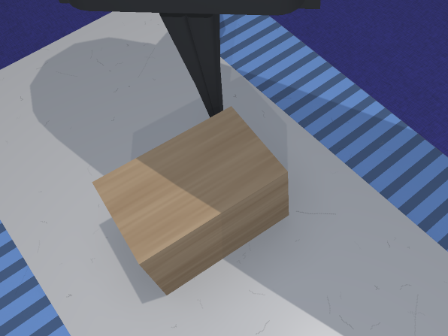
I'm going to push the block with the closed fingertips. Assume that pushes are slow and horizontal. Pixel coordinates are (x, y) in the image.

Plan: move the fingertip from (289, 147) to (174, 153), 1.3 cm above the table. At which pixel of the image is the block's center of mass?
(199, 200)

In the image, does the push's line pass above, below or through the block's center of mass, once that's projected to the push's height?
Above it

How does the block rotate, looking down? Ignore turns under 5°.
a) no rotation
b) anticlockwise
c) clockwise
b
